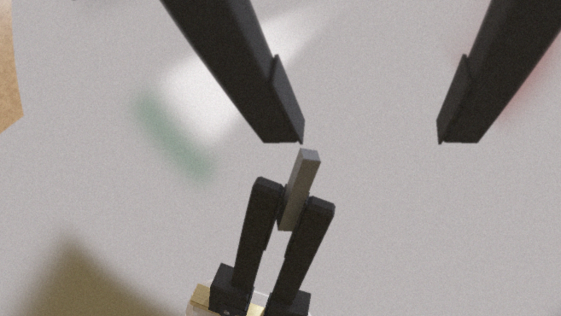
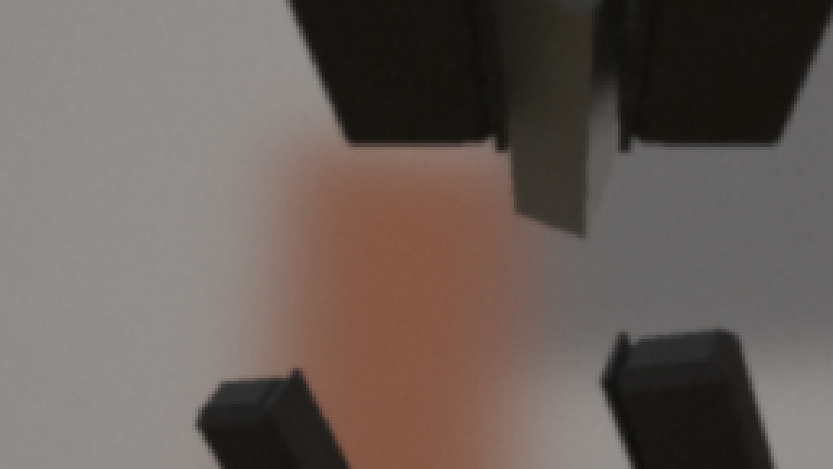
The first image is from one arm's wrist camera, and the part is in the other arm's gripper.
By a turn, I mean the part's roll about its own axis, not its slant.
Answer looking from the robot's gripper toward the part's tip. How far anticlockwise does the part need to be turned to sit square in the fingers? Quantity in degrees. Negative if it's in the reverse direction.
21.5
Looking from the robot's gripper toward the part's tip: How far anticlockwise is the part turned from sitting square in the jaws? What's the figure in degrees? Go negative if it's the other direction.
-21.5
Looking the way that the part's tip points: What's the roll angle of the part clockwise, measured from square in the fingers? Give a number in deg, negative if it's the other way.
21.5
